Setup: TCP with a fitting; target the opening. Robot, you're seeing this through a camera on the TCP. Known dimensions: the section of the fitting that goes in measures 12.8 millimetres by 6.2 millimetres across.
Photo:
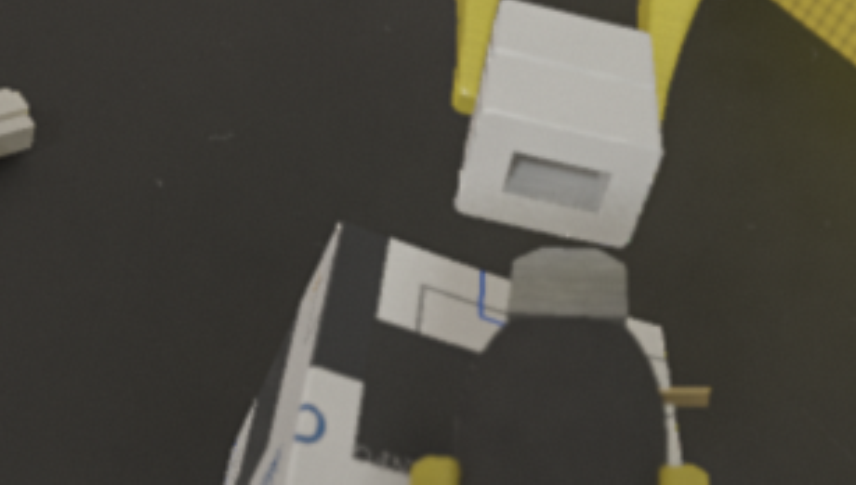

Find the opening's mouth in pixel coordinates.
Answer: [556, 183]
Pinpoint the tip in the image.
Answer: [570, 260]
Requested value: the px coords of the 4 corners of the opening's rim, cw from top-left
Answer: [513, 150], [612, 173], [598, 213], [501, 192]
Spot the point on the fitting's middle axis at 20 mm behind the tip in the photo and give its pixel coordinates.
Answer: [565, 351]
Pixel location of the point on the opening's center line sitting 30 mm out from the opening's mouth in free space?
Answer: [549, 332]
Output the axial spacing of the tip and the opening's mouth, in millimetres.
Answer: 22
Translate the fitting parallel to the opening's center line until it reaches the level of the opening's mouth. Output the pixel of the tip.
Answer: [573, 156]
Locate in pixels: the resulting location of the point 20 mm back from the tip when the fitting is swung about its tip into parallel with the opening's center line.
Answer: [567, 380]
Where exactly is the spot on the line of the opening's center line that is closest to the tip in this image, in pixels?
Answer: [551, 288]
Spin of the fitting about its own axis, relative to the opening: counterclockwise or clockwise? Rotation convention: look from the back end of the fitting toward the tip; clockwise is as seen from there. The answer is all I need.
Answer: Counterclockwise
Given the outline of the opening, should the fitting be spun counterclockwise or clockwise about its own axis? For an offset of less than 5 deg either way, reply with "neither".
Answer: Clockwise
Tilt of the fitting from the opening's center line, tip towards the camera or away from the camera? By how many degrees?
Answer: 12.1 deg away
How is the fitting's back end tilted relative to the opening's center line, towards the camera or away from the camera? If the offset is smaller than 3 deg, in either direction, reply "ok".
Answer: Towards
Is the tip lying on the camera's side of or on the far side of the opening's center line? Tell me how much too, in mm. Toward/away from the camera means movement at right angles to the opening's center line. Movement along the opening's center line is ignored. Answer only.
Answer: 5 mm to the camera's side
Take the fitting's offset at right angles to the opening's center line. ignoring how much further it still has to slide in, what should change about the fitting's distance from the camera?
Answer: make it farther
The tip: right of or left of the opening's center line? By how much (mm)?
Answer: 2 mm right
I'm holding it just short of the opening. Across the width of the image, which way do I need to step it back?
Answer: To the left.
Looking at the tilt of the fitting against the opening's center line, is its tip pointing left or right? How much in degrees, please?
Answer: 1.0 deg right
